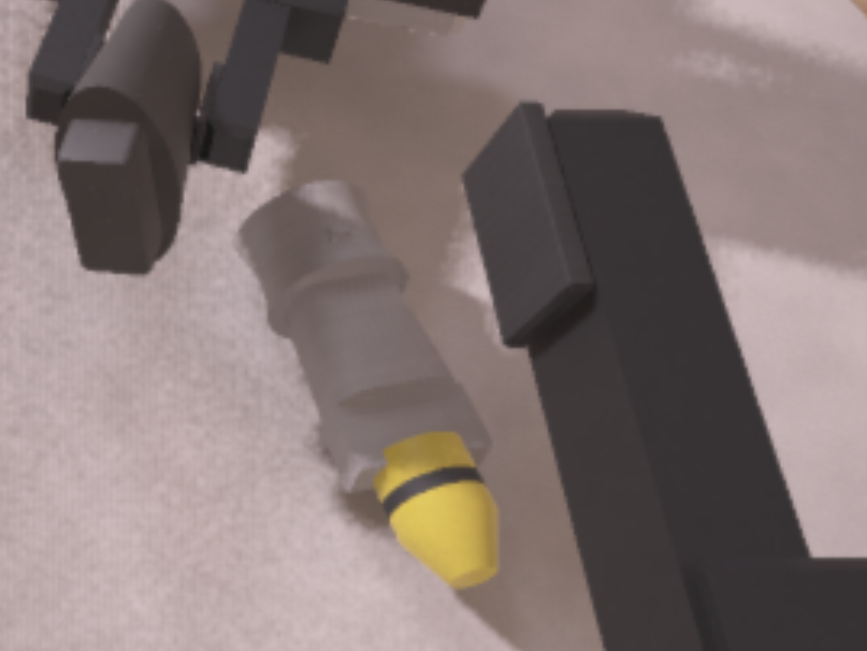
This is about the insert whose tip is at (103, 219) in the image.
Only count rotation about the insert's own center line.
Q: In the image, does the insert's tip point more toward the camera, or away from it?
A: Toward

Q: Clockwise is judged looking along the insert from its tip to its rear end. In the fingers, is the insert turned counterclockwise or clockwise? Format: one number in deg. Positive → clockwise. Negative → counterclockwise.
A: -15

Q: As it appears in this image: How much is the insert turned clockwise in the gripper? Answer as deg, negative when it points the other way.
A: -15

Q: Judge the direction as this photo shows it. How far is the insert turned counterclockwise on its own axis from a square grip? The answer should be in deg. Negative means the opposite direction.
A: +15
